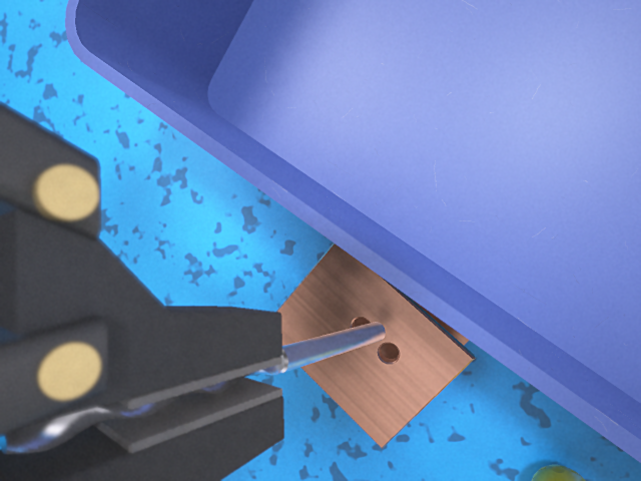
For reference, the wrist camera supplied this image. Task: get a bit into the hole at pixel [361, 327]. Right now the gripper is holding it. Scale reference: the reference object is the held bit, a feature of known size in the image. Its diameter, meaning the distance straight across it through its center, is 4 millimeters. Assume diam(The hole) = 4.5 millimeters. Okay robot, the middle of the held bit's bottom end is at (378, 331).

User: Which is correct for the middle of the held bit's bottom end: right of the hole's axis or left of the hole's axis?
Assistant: right
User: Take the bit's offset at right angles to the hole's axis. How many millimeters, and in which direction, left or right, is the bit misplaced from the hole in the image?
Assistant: 5.0 mm, right
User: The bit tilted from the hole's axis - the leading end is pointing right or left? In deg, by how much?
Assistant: right, 25.1 deg
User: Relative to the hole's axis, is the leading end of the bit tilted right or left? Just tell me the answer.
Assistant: right
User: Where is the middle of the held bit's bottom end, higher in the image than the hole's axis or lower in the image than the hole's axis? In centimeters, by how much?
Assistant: higher, 0.13 cm
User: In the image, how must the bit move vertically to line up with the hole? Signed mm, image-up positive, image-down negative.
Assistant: -1.3 mm
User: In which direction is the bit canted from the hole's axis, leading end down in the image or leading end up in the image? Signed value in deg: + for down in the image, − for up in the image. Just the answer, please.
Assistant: 2.0
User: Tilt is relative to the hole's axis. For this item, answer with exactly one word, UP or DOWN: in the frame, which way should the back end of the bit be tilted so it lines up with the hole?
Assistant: DOWN
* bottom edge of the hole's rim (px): (360, 337)
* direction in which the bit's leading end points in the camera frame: [0.67, 0.00, 0.74]
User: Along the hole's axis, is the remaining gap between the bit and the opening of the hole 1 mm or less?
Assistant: no
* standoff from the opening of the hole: 0.66 cm
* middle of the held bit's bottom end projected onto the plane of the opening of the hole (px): (382, 323)
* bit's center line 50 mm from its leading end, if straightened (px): (295, 469)
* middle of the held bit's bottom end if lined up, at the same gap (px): (355, 335)
